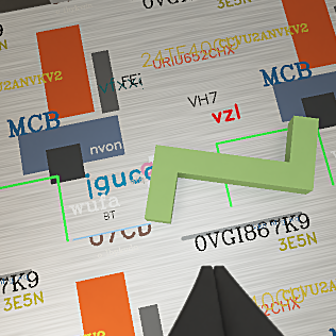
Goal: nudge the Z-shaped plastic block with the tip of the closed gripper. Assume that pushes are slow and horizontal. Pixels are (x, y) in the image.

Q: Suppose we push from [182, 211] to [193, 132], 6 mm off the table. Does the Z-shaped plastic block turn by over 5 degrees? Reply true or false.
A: true
